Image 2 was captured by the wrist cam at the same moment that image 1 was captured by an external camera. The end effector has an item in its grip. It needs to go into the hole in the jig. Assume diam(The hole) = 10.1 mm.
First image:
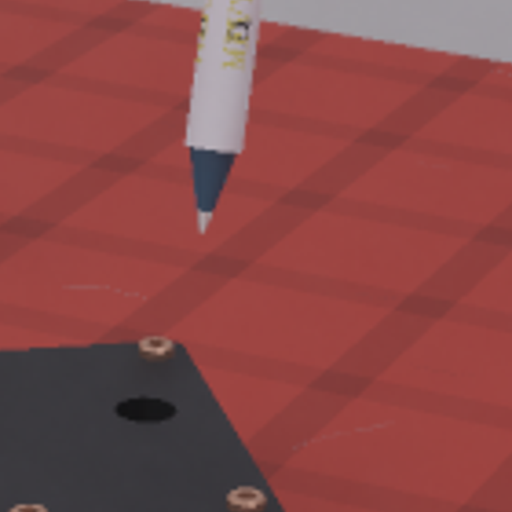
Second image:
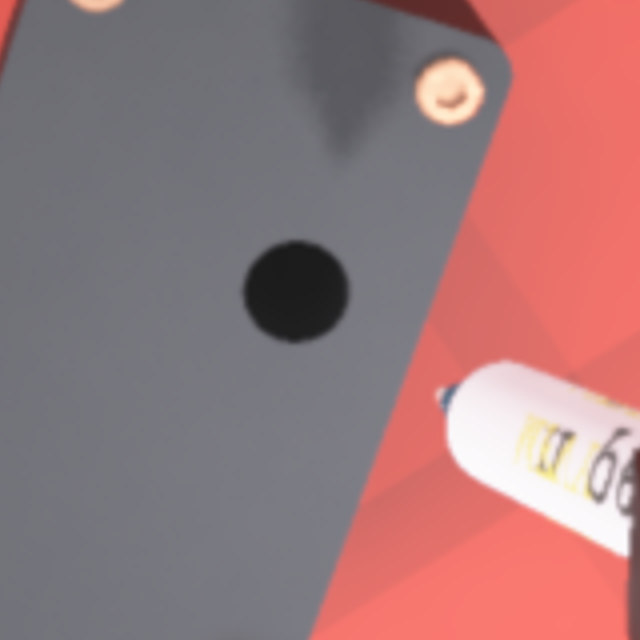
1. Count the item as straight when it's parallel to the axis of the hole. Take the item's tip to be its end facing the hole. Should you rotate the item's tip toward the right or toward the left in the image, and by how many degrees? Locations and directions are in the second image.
Toward the right, 15.6°

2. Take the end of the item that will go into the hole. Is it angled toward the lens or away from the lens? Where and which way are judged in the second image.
Away from the lens

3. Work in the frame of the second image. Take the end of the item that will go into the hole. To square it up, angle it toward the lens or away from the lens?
Toward the lens
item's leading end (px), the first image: (202, 231)
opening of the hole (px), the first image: (145, 409)
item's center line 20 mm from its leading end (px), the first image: (218, 109)
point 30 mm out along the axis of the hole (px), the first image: (152, 236)
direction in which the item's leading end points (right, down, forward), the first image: [-0.13, 0.99, -0.01]
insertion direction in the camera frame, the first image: [-0.05, 0.96, 0.27]
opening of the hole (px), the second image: (296, 292)
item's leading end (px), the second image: (441, 394)
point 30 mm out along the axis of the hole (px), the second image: (323, 405)
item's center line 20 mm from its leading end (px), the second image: (536, 438)
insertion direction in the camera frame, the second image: [0.00, -0.18, 0.98]
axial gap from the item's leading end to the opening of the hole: 29.0 mm
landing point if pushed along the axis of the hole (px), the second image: (401, 285)
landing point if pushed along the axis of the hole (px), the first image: (195, 397)

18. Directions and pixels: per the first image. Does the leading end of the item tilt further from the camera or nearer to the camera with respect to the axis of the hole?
nearer
